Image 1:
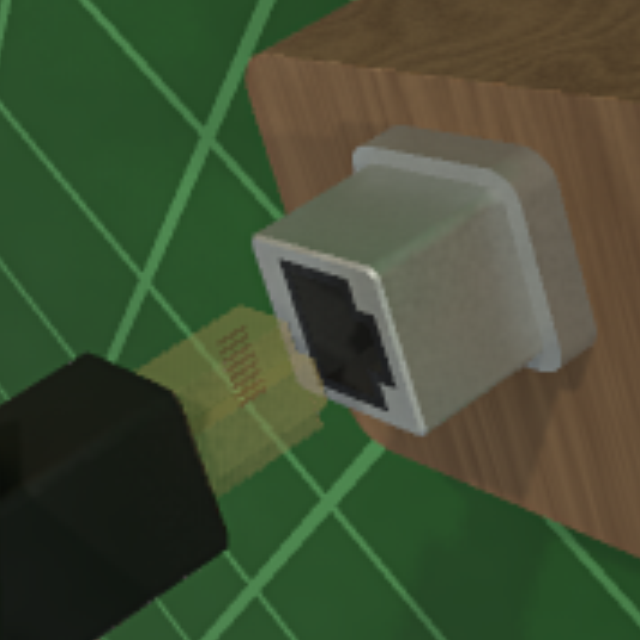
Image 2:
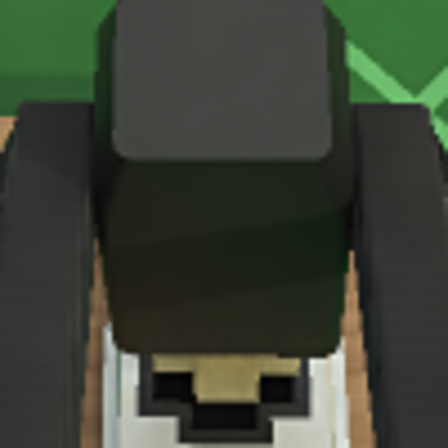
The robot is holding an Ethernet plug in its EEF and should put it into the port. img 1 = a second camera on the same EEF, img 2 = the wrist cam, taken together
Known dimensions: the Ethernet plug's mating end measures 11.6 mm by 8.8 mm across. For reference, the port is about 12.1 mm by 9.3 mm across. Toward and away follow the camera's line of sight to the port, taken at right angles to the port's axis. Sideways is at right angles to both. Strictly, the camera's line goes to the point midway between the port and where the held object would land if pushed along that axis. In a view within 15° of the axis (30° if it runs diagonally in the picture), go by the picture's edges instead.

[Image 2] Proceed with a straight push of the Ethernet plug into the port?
Yes. It's lined up and straight, so push it straight in.
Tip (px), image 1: [282, 363]
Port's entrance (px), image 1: [332, 334]
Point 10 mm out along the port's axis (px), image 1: [253, 385]
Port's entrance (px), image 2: [223, 359]
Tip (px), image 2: [226, 332]
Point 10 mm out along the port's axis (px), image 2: [222, 316]
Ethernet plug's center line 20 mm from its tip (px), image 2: [224, 236]
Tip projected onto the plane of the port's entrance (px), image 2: [226, 359]
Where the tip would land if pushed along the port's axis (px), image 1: [331, 331]
